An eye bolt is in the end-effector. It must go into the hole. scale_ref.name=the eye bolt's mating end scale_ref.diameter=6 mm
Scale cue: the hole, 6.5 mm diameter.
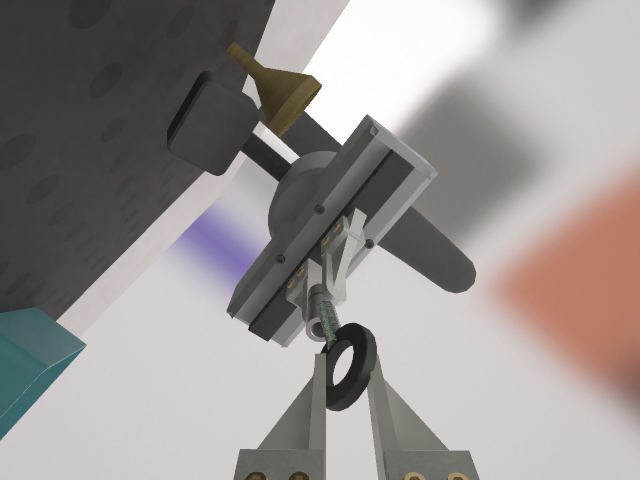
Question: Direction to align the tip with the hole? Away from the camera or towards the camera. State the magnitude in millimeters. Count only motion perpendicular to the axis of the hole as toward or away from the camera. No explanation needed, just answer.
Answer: Away, 11.3 mm
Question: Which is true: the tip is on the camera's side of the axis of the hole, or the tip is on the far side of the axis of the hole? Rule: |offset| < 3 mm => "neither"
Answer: Camera's side
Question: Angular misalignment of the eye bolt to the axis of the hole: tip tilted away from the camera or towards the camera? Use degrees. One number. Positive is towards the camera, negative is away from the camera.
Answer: +1
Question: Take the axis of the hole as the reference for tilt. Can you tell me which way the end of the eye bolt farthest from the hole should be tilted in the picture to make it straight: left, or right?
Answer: Left
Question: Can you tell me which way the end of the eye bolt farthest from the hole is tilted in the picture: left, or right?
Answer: Right
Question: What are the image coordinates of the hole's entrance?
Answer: (320,329)
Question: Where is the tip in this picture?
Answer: (325,307)
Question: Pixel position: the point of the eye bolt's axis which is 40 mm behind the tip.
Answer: (350,392)
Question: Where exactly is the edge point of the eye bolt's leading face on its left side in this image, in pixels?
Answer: (317,307)
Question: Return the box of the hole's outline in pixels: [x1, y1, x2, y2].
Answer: [311, 322, 329, 337]
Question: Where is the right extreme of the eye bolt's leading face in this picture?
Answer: (334,306)
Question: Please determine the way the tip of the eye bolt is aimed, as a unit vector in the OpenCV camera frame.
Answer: [-0.15, -0.41, 0.90]
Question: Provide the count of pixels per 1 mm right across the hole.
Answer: 2.8
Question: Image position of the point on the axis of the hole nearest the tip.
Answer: (320,334)
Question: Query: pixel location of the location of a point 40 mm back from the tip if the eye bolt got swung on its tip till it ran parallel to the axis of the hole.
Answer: (326,391)
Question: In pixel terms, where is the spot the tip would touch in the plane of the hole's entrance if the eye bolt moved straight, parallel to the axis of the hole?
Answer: (325,302)
